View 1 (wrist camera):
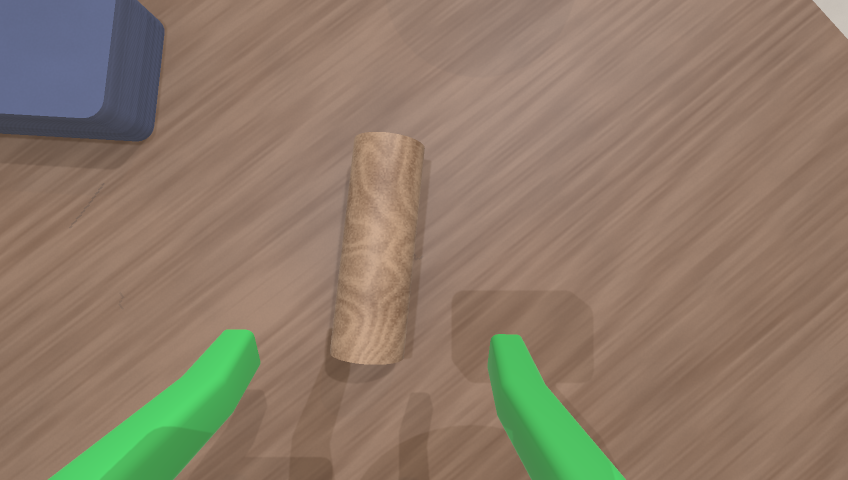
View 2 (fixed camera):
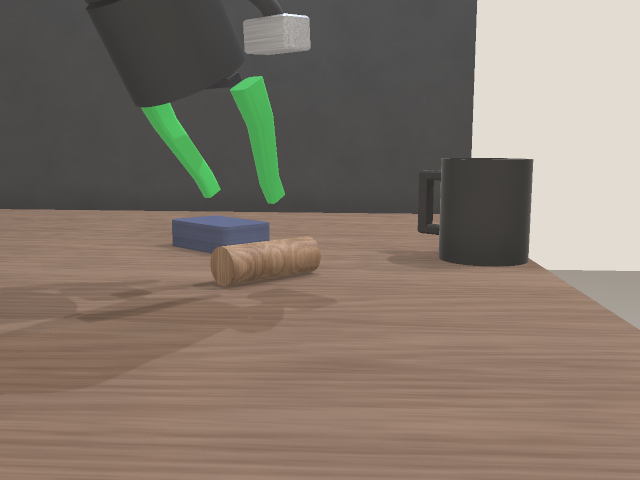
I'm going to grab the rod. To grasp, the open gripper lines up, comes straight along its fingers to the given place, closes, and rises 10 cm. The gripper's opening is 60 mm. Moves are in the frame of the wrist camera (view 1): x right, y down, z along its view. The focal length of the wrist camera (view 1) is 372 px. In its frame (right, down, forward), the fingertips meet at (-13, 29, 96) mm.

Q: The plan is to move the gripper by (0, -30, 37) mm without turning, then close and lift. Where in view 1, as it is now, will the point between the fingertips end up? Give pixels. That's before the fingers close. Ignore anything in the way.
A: (385, 236)

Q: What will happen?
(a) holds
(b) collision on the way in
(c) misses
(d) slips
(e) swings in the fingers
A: d

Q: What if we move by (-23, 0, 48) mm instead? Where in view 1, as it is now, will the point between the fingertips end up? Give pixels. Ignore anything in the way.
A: (331, 314)

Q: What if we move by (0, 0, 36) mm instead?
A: (386, 321)

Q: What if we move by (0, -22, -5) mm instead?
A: (370, 265)

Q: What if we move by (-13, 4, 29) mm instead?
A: (345, 336)
